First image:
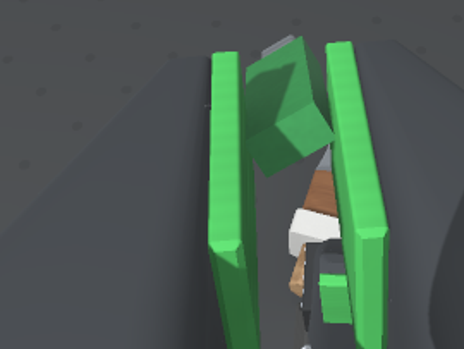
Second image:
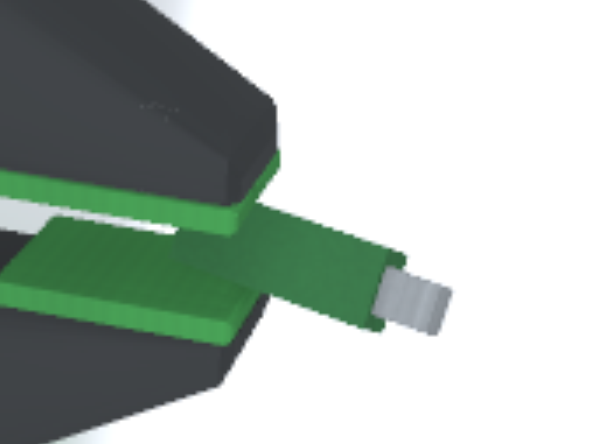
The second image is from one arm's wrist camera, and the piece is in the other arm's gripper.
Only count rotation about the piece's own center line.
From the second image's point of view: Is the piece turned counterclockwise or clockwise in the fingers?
clockwise
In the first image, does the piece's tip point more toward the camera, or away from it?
away
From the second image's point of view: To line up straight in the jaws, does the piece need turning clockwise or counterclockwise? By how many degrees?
counterclockwise, 26°
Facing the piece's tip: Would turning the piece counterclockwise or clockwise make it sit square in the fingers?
counterclockwise
